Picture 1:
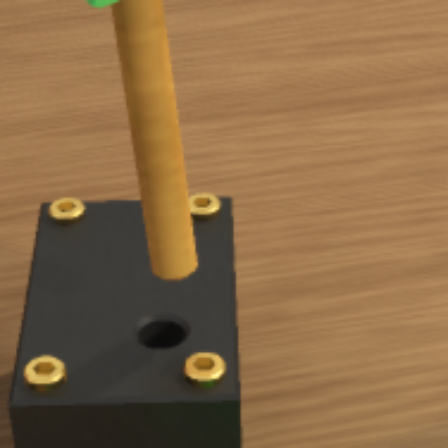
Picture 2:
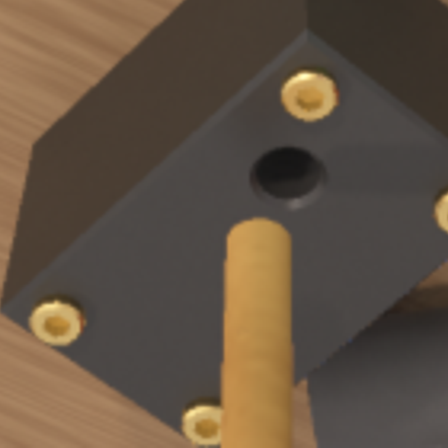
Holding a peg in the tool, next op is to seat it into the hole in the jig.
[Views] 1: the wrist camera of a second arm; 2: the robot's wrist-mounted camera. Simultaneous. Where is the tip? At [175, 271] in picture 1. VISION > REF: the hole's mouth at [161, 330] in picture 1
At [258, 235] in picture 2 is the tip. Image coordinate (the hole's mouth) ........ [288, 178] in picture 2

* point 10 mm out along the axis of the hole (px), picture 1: [158, 281]
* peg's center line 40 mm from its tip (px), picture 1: [140, 30]
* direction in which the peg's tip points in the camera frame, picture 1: [0.13, 0.82, 0.56]
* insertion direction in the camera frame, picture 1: [0.06, 0.77, 0.64]
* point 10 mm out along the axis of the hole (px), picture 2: [289, 235]
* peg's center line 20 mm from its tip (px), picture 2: [257, 387]
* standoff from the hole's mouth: 10.2 mm
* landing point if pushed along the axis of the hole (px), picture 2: [259, 177]
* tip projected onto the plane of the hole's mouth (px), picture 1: [178, 321]

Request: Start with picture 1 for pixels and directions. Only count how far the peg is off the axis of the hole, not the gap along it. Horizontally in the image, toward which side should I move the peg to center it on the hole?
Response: The left.

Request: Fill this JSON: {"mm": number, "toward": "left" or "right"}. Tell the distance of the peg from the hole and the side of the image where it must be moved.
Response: {"mm": 2.8, "toward": "left"}

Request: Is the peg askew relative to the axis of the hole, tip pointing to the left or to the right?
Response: right

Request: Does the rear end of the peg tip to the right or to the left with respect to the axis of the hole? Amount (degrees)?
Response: left, 4°

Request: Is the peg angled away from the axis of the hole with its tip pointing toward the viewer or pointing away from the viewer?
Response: toward

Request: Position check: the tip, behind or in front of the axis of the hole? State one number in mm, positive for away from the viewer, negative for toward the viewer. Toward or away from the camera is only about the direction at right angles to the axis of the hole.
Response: 2.1

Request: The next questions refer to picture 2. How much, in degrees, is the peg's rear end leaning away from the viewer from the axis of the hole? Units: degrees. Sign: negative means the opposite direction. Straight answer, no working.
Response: 7
